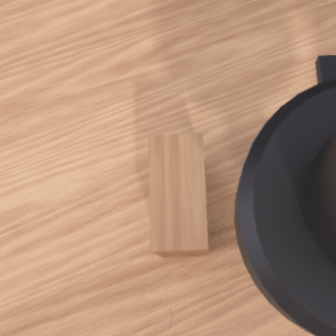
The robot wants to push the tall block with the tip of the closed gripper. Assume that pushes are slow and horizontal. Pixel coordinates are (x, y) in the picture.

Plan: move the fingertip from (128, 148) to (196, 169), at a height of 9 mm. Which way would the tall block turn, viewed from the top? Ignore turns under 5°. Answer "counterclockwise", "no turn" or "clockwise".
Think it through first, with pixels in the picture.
In the picture, it goes mostly right.
The center of mass is at (181, 201). Projected to the push's height, it's at (183, 207).
The push's line passes above the center of mass.
Pushing right, above the center of mass, turns it clockwise.
Answer: clockwise
